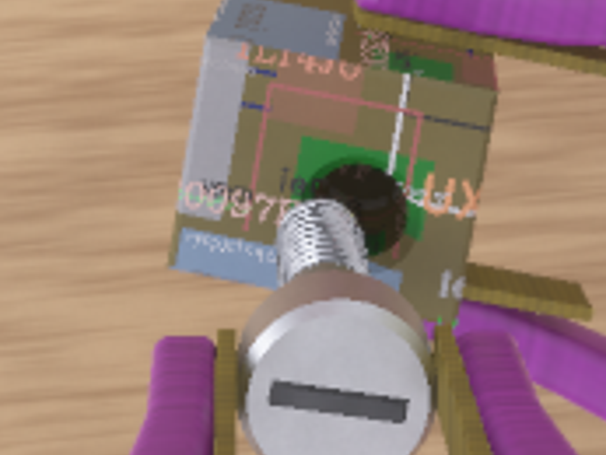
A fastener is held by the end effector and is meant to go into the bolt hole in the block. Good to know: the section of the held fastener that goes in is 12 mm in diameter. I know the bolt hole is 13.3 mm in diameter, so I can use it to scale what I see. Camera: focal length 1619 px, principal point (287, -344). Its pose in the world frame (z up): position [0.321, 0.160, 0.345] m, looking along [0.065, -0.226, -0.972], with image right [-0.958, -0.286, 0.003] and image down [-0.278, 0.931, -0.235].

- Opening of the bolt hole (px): (359, 215)
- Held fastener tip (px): (318, 238)
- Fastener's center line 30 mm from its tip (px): (333, 357)
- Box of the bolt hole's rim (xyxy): [310, 167, 408, 263]
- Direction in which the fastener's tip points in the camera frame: [-0.04, -0.11, 0.99]
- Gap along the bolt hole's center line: 1 mm
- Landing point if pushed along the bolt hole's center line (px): (319, 236)
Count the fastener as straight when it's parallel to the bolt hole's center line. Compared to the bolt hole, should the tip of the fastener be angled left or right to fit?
Right.
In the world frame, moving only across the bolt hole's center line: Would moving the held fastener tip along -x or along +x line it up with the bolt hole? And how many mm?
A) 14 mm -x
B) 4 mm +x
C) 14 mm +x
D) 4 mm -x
D
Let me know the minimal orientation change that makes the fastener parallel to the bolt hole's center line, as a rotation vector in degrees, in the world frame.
[1, 7, -2]
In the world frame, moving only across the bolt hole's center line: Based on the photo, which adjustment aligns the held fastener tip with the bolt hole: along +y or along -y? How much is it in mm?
-y, 4 mm
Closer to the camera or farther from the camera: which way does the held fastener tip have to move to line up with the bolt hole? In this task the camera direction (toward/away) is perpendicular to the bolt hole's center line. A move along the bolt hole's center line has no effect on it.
Closer
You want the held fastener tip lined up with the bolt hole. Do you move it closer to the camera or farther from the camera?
Closer
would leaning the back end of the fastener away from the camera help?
no
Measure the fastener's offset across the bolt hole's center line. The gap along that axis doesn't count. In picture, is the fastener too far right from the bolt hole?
No
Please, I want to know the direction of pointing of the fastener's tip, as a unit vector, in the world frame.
[0.13, -0.31, -0.94]
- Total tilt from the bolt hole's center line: 7°
